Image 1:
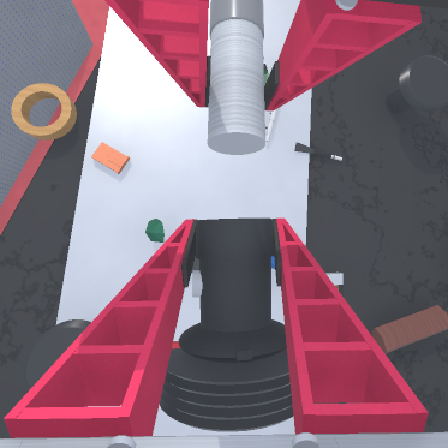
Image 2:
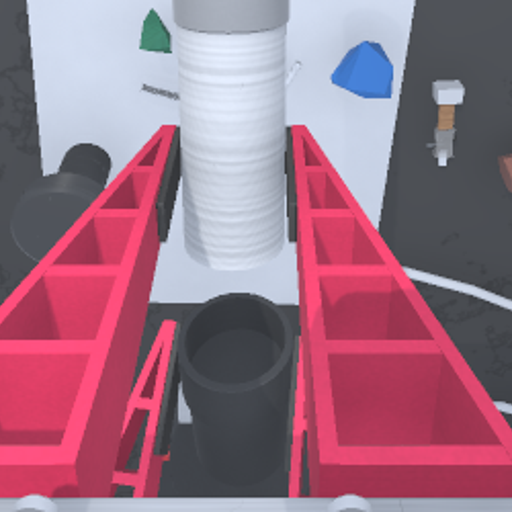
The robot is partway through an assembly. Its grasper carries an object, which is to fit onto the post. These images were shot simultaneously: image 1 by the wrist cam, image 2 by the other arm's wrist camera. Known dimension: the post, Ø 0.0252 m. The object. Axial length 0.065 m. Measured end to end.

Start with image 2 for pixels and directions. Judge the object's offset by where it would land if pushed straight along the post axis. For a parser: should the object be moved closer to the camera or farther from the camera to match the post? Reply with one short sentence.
It should be moved closer to the camera.
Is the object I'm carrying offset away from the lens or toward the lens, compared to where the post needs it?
It's offset away from the lens.
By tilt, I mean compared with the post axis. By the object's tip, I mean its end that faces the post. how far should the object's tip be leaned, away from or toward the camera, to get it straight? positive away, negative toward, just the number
+9.0°
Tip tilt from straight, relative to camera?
9.0° toward the camera.
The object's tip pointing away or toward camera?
toward
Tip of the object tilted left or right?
Left
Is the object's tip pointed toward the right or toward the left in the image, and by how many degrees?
Toward the left, 2.6°
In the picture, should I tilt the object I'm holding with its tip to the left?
No
